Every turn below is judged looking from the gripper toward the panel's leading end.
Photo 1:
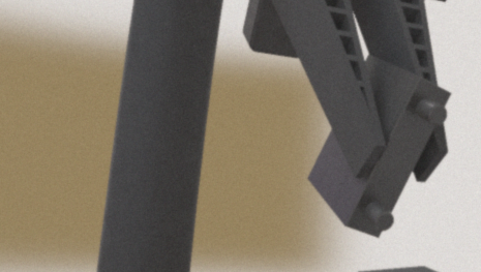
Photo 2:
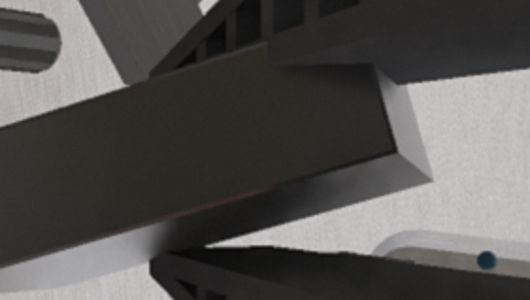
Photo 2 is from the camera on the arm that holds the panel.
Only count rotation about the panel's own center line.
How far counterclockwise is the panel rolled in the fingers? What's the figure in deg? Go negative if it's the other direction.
16.2
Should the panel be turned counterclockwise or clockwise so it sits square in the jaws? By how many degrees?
16.2° clockwise
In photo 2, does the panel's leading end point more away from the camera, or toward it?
Away
